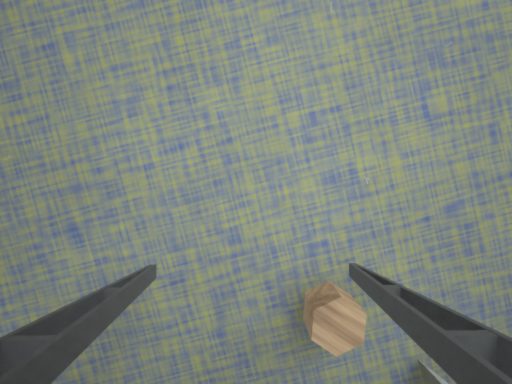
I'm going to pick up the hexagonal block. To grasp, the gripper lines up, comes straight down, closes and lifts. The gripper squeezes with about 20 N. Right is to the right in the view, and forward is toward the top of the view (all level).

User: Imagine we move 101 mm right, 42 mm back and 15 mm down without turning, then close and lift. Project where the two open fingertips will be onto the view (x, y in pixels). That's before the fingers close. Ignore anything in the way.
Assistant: (328, 326) and (494, 324)

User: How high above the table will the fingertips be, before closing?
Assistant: 12 mm

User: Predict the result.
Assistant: A finger hits the hexagonal block on the way in.

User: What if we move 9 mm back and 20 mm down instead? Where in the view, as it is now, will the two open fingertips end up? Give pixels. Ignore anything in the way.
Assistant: (171, 272) and (334, 271)

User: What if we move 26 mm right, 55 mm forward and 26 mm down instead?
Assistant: (213, 173) and (371, 172)

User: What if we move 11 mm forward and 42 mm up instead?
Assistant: (99, 290) and (404, 287)
